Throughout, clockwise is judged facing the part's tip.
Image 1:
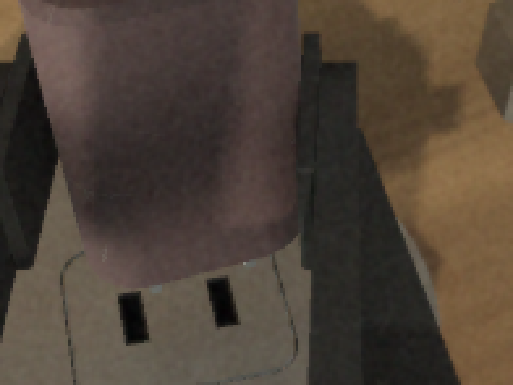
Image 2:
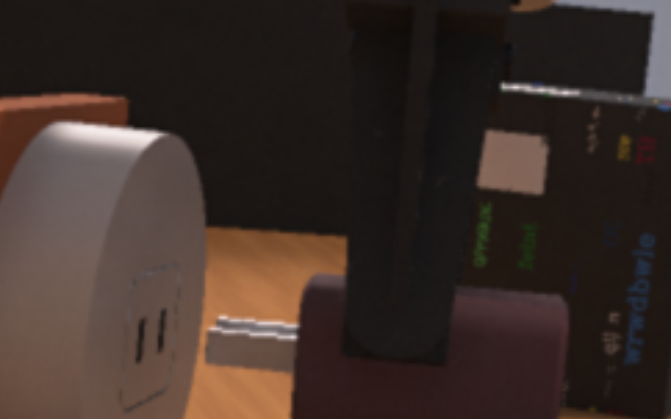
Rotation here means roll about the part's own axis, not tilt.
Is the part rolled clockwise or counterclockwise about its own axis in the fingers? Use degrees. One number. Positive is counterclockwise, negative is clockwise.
-17
